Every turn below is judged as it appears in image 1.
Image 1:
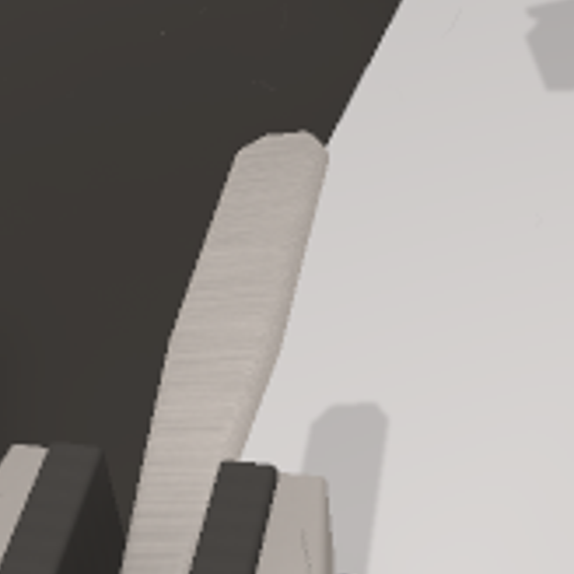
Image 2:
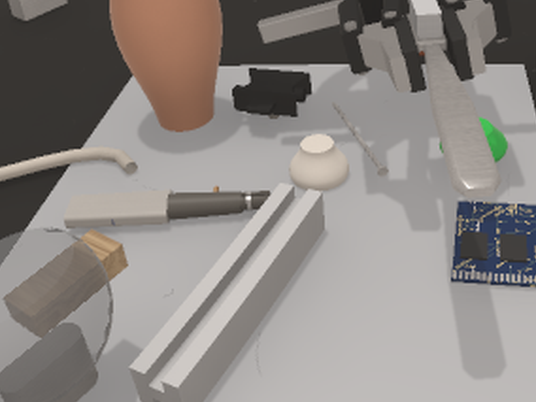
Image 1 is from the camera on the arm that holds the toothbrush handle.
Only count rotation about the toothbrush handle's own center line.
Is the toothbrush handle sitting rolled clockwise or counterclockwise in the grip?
Counterclockwise

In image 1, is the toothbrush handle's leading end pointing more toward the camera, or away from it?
Away

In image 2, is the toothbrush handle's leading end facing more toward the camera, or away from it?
Toward
